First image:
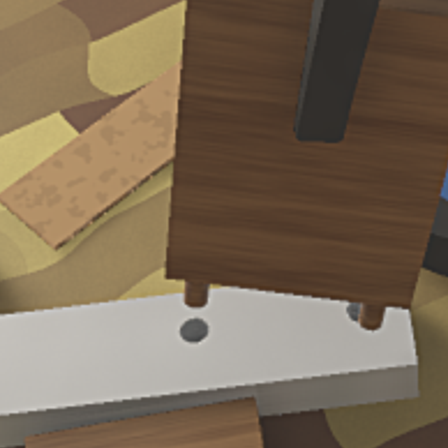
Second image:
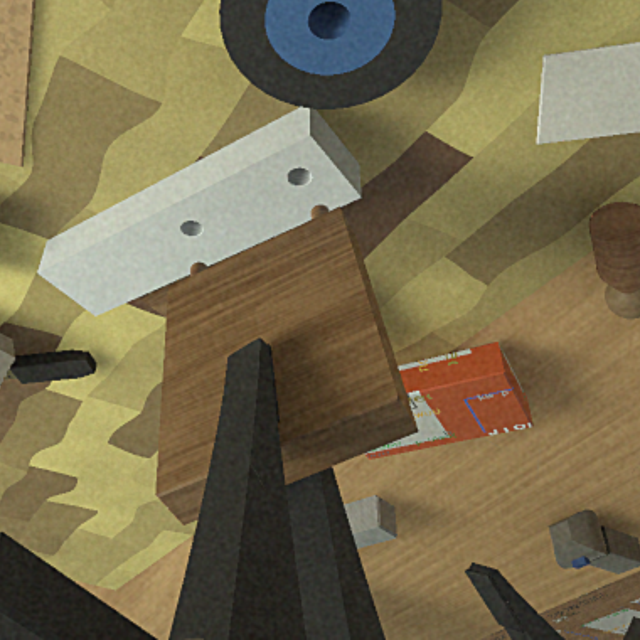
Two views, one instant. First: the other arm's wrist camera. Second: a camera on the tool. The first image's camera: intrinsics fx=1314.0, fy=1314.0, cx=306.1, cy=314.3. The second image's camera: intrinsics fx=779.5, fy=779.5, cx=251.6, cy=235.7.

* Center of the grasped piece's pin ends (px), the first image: (282, 313)
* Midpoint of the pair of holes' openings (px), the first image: (278, 320)
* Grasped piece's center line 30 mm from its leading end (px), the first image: (303, 194)
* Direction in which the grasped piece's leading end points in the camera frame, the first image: [-0.13, 0.70, 0.70]
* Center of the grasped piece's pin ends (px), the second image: (258, 240)
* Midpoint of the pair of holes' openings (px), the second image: (243, 204)
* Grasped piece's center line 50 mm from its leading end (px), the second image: (274, 376)
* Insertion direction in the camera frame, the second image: [0.04, -0.73, 0.68]
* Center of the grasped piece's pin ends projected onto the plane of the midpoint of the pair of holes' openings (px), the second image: (259, 213)
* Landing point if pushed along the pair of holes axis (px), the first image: (287, 340)
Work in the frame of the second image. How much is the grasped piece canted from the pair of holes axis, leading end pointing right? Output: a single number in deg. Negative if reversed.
-4.9
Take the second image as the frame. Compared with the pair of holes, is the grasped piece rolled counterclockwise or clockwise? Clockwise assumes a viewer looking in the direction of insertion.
Clockwise
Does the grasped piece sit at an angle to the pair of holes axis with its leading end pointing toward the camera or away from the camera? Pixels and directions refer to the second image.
Away
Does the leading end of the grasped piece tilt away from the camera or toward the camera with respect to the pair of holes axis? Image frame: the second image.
Away
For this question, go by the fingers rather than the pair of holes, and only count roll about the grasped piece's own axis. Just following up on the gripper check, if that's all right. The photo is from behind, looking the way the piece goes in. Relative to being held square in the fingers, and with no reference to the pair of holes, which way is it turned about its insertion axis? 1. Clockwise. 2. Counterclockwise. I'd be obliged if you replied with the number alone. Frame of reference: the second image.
1
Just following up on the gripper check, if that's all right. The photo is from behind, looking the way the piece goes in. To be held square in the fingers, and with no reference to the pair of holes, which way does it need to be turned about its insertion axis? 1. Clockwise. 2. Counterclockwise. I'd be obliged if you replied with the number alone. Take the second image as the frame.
2
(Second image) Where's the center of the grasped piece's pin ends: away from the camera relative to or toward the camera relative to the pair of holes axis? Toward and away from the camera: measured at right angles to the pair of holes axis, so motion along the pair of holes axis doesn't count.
Away
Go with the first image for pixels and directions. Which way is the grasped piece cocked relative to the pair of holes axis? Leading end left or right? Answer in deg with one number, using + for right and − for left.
-14.1
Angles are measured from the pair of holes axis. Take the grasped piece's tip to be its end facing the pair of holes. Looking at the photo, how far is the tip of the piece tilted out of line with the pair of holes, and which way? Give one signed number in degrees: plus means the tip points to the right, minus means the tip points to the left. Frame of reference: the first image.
-14.1°
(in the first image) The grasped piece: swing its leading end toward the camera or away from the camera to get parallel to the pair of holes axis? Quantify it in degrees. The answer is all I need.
Away, 8.2 deg
